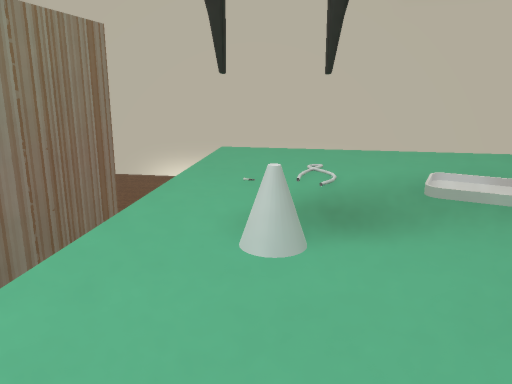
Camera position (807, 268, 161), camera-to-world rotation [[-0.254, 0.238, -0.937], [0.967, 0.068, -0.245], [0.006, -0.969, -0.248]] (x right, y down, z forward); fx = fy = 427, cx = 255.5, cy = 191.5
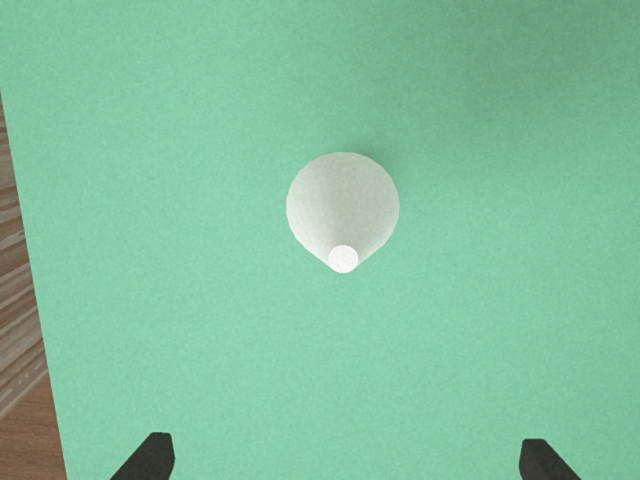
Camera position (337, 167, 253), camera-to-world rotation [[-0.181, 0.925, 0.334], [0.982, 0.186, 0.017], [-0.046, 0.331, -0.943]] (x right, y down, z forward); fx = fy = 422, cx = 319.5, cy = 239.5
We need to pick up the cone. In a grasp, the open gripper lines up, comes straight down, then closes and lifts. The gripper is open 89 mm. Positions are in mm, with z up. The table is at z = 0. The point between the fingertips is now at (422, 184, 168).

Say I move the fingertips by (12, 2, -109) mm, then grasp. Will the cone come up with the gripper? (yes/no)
no

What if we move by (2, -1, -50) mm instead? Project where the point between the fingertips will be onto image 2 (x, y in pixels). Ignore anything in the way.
(338, 345)

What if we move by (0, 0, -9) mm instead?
(343, 424)

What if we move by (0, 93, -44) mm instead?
(596, 398)

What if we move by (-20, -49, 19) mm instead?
(122, 406)

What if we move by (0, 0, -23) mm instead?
(342, 390)

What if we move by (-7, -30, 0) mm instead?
(230, 408)
